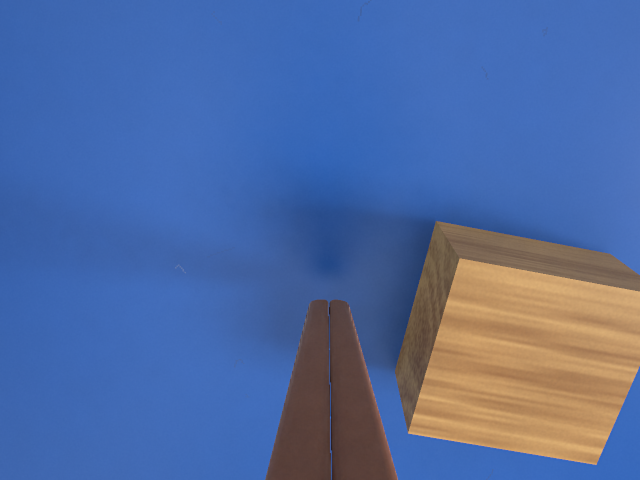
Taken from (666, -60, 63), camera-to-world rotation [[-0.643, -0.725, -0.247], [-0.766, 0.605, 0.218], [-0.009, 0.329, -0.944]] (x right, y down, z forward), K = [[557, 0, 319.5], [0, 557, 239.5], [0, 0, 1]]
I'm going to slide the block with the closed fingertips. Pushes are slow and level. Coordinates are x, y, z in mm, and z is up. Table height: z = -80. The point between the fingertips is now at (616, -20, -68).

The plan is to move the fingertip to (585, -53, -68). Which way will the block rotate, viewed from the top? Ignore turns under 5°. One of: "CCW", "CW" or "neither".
CW

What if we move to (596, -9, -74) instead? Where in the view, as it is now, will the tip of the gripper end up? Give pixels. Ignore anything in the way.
(343, 369)

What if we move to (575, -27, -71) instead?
(443, 388)
